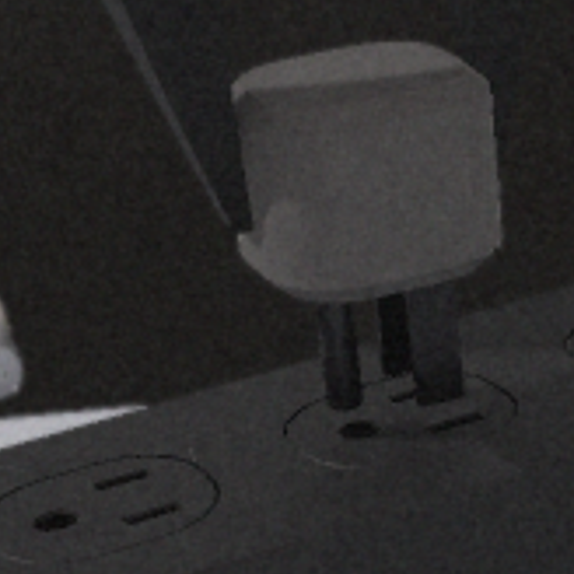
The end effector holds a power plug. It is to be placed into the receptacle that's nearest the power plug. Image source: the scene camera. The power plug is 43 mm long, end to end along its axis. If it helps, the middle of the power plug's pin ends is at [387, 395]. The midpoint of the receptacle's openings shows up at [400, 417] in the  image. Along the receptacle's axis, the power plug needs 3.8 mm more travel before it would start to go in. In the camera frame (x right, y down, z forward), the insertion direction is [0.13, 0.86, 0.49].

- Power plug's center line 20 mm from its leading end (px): [371, 251]
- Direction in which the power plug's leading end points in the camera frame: [0.11, 0.87, 0.48]
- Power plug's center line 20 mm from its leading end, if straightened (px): [367, 252]
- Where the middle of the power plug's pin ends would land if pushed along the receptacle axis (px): [390, 421]
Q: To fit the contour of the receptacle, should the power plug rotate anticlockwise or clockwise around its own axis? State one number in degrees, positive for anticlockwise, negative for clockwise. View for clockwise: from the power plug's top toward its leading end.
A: +3
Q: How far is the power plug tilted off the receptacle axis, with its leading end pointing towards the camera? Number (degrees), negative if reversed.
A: 0
